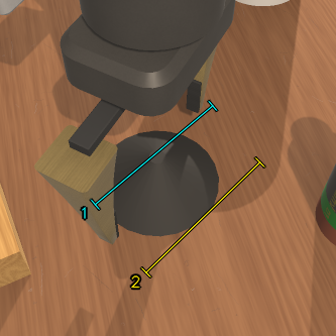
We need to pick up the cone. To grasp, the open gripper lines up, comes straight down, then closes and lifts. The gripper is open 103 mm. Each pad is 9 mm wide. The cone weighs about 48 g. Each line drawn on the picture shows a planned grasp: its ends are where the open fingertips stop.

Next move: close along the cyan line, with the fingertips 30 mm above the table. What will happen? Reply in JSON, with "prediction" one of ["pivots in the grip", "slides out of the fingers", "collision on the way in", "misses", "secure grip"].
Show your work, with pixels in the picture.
Open fingertips: [95, 204] and [212, 105]
Way in: clear.
Between the pads: nothing. They close 3 mm short of it.
Answer: {"prediction": "misses"}
